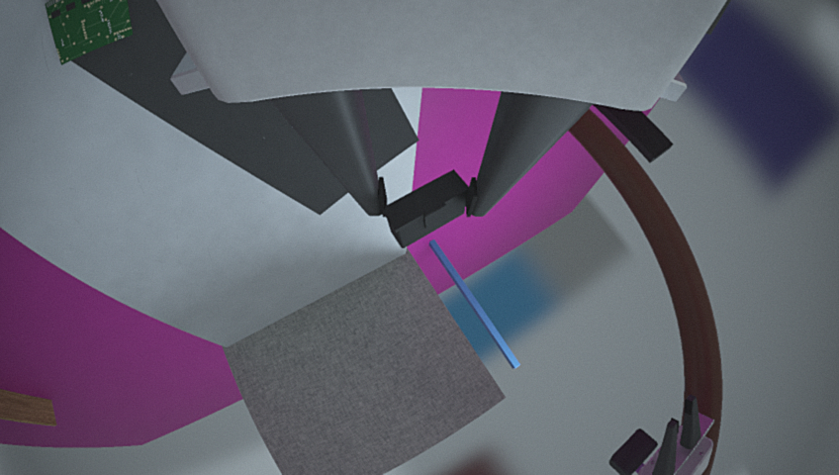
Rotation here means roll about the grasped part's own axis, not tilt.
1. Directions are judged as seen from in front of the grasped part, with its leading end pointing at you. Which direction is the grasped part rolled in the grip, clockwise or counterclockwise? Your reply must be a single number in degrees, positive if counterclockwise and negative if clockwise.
-31
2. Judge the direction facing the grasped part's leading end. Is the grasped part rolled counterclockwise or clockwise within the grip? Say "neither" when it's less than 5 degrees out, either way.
clockwise
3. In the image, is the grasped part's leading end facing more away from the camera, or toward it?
away
